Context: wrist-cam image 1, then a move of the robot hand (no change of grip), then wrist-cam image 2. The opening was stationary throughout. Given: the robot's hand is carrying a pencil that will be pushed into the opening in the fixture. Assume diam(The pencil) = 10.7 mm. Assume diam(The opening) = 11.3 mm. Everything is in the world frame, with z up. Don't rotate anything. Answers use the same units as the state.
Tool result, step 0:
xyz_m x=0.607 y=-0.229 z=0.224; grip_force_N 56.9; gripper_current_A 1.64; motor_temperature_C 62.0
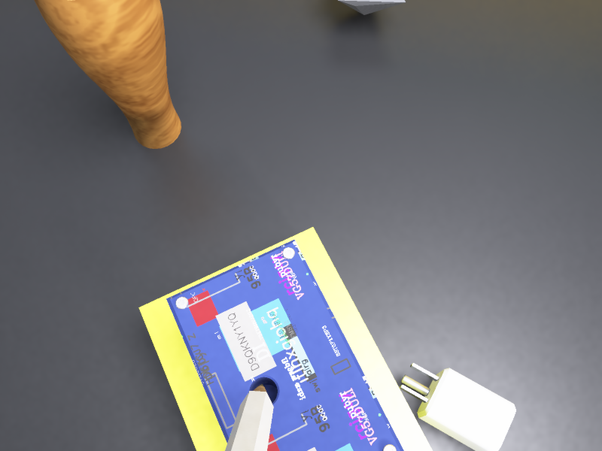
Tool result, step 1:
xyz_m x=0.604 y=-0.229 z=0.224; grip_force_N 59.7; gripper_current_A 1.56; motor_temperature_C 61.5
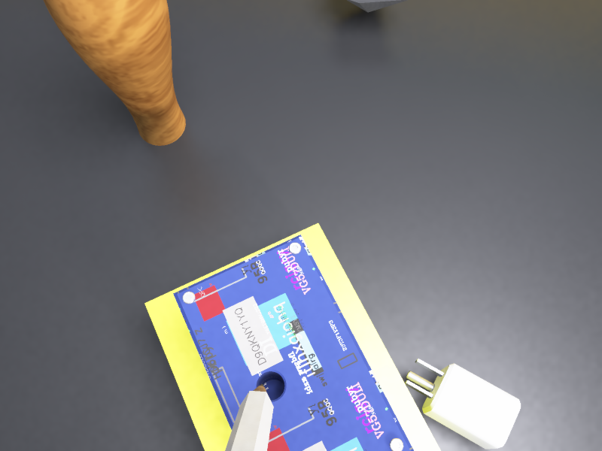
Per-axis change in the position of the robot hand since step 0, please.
x=-0.003 y=0.000 z=0.000
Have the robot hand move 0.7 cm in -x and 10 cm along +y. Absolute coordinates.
x=0.597 y=-0.129 z=0.224
